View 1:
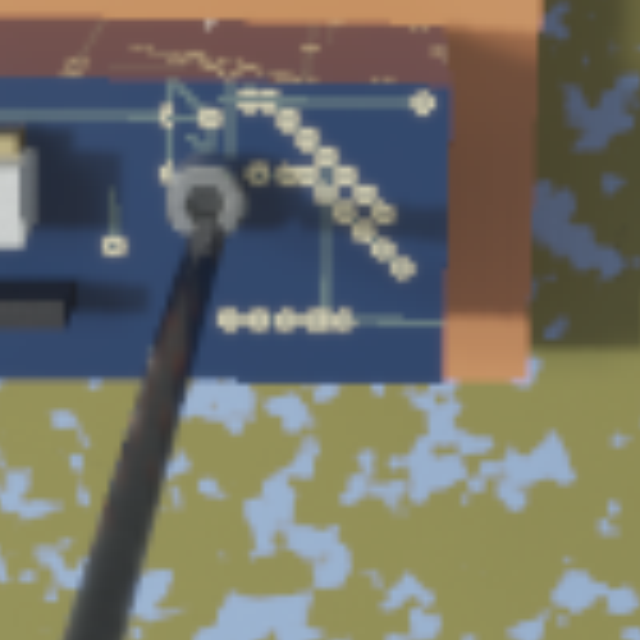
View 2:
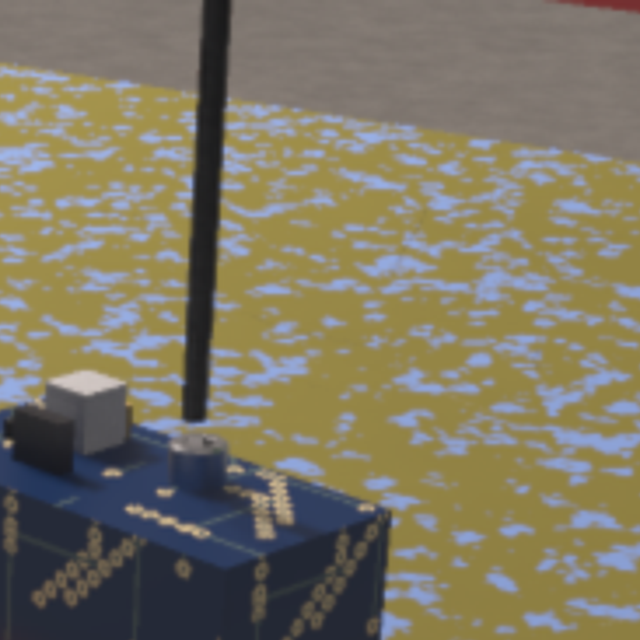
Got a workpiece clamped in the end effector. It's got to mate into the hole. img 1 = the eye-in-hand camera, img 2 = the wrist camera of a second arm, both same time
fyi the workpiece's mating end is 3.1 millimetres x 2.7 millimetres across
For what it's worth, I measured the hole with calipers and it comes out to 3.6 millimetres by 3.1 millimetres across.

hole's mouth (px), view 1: (205, 205)
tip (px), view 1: (207, 232)
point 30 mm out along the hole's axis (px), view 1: (167, 330)
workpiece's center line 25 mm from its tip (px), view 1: (177, 339)
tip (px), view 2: (194, 420)
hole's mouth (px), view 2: (199, 440)
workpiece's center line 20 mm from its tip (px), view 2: (204, 237)
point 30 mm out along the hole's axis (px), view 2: (214, 165)
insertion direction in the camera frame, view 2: [-0.01, 0.89, 0.45]
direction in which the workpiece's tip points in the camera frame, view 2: [-0.01, 0.89, 0.45]
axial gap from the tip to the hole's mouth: 2.7 mm
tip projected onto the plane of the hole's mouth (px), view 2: (192, 444)
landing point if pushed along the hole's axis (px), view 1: (210, 222)
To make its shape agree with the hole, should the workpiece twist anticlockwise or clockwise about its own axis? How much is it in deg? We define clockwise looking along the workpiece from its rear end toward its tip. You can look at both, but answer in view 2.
Can't tell exactly from this view: probably between 21° clockwise and 19° anticlockwise. A closer look or another angle would help.
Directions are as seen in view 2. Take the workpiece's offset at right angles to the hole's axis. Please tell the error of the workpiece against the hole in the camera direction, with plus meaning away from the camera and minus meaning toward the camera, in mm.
-1.4 mm
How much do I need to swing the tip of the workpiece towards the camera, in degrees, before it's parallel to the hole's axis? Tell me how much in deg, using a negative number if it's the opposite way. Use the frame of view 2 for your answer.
0
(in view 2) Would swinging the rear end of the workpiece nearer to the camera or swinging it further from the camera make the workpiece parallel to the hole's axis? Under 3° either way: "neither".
neither
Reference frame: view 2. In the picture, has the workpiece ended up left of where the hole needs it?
Yes
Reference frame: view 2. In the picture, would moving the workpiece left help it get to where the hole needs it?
No
